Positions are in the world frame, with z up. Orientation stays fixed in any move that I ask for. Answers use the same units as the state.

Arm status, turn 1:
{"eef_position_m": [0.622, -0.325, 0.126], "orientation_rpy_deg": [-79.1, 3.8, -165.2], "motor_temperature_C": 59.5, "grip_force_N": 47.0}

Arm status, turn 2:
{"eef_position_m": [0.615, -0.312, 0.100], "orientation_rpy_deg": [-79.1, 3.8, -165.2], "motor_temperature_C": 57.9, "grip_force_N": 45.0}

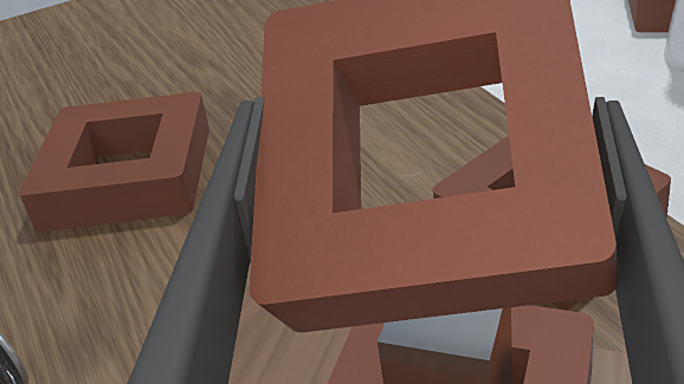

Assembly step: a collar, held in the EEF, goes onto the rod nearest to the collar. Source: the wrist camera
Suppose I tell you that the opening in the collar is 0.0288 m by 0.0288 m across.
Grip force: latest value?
45.0 N
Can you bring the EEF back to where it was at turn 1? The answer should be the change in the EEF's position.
[0.007, -0.013, 0.026]
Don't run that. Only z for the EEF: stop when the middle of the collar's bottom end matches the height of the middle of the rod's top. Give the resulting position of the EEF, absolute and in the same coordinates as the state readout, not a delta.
[0.615, -0.312, 0.065]
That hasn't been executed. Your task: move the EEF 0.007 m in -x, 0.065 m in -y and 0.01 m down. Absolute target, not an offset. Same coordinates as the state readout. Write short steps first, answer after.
Now at [0.615, -0.312, 0.100]
Move by [-0.007, -0.065, -0.010]
x: 0.615 - 0.007 = 0.608
y: -0.312 - 0.065 = -0.377
z: 0.100 - 0.010 = 0.090
Answer: [0.608, -0.377, 0.090]
